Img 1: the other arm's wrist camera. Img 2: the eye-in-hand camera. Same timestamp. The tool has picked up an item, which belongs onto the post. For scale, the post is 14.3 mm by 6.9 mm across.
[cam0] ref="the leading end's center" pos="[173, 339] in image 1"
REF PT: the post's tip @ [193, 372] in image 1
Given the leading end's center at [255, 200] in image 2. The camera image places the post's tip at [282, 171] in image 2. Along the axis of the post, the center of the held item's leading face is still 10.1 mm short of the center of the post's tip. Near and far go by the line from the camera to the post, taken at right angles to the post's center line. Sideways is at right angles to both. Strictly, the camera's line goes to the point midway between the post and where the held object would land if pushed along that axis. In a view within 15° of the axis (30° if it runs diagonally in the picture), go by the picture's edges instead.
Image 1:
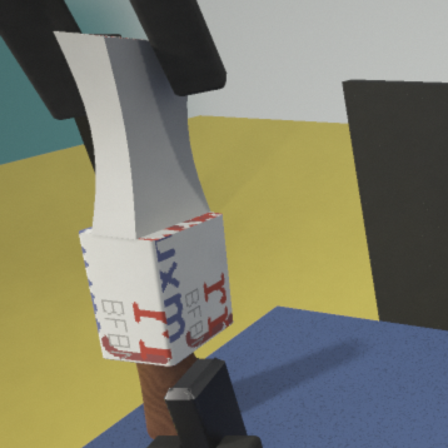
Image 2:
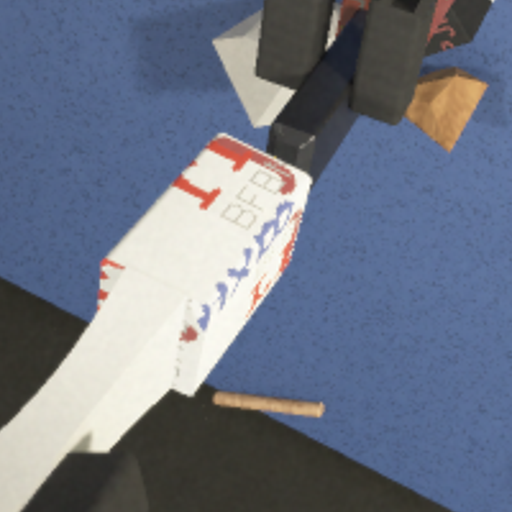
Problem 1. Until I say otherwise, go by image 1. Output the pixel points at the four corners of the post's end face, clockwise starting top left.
[197, 356], [217, 356], [190, 389], [167, 389]

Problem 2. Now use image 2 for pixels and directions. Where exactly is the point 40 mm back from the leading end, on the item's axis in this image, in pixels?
[69, 428]

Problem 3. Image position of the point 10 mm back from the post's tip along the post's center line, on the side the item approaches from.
[253, 212]

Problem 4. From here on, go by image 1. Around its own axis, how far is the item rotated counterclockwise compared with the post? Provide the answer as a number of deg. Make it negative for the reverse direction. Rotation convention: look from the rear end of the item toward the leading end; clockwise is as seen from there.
-4

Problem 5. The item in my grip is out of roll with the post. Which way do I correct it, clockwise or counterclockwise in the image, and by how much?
Counterclockwise, by 4°.

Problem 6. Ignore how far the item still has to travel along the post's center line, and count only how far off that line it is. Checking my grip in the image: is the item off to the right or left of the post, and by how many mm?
Left, 1.5 mm

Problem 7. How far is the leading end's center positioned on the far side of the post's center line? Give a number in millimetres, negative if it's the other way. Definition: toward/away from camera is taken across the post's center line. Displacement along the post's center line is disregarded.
-2.0

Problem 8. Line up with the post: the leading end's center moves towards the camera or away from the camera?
away

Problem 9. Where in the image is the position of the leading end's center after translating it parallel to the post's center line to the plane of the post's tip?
[187, 379]

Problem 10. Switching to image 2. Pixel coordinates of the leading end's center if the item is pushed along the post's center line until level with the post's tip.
[284, 158]

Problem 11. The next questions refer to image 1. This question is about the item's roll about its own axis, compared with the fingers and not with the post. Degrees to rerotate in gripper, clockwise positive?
-23°

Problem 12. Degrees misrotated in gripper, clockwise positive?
+23°

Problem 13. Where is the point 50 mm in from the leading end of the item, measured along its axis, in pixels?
[136, 79]

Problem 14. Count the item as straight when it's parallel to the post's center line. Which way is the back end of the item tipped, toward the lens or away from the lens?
Away from the lens

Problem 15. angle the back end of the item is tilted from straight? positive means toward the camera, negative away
-2°

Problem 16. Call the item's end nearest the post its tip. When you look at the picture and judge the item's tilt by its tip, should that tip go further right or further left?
The tip should go further right.

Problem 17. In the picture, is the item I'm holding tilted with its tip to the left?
Yes

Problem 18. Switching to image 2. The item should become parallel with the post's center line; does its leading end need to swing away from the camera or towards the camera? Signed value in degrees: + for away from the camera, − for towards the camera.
8

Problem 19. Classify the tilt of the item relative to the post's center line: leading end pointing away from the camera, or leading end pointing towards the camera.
towards
